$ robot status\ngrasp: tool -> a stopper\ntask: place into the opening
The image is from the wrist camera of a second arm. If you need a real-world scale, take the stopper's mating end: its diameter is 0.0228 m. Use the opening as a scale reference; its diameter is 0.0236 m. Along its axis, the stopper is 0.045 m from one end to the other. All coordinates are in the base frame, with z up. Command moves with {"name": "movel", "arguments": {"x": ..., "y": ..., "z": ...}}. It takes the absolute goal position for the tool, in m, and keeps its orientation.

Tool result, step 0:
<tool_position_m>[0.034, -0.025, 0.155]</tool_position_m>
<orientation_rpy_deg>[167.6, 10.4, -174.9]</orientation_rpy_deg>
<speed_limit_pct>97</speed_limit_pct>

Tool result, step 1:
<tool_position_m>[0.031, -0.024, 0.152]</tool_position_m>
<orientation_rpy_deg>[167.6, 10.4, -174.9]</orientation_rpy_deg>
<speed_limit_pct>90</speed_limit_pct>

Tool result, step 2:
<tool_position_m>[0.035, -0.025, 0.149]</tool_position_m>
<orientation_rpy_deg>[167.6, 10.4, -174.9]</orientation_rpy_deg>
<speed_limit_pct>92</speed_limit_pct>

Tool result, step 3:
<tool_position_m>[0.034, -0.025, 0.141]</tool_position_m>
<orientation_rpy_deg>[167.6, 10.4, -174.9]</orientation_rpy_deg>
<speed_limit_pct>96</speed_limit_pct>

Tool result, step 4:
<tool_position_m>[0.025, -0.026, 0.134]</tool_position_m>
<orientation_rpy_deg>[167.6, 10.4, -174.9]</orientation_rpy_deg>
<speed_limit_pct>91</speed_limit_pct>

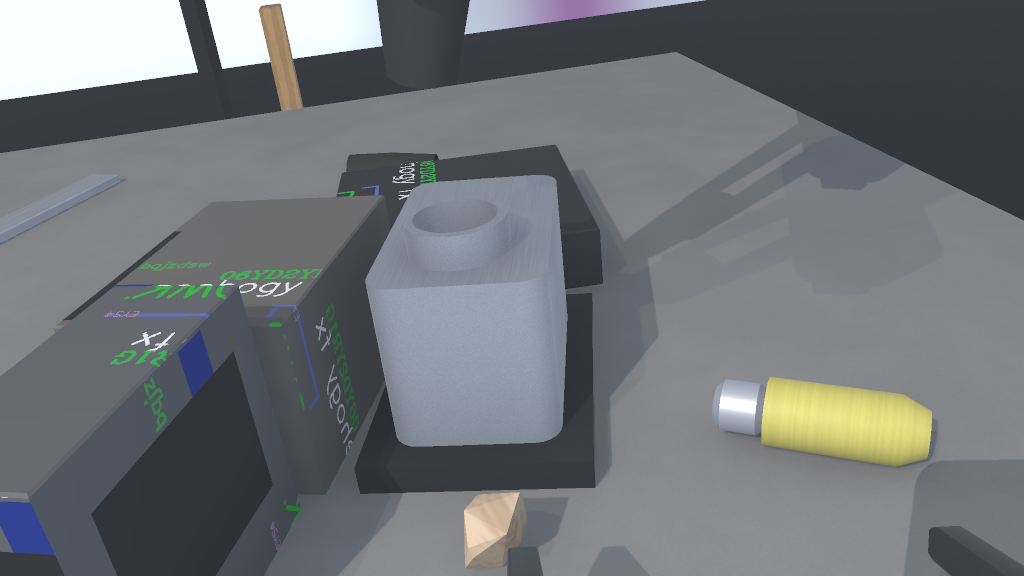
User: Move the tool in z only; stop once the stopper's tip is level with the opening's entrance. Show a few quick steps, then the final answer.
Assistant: Now at [0.025, -0.026, 0.134]
Move by [0.000, 0.000, -0.039]
x: 0.025 + 0.000 = 0.025
y: -0.026 + 0.000 = -0.026
z: 0.134 - 0.039 = 0.095
Final answer: {"name": "movel", "arguments": {"x": 0.025, "y": -0.026, "z": 0.095}}
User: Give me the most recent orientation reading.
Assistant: [167.6, 10.4, -174.9]
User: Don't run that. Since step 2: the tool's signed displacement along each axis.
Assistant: [-0.010, -0.001, -0.015]
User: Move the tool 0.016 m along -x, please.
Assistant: {"name": "movel", "arguments": {"x": 0.009, "y": -0.026, "z": 0.134}}
